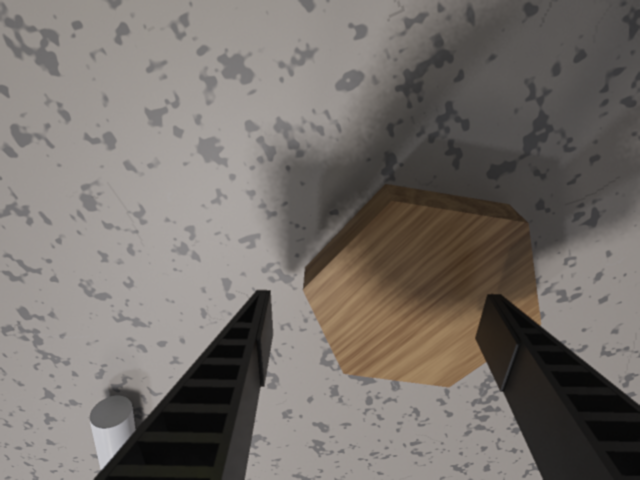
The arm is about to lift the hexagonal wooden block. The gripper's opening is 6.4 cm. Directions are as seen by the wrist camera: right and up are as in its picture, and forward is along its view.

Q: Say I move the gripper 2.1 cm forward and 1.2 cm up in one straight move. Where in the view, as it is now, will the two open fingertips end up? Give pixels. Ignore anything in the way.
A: (280, 269) and (456, 272)

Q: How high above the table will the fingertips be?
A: -0.2 cm

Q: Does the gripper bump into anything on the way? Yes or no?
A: Yes

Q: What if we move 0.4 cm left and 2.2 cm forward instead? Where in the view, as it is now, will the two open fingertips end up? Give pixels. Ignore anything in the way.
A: (269, 301) and (445, 304)

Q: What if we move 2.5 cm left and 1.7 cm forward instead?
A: (208, 303) and (390, 306)
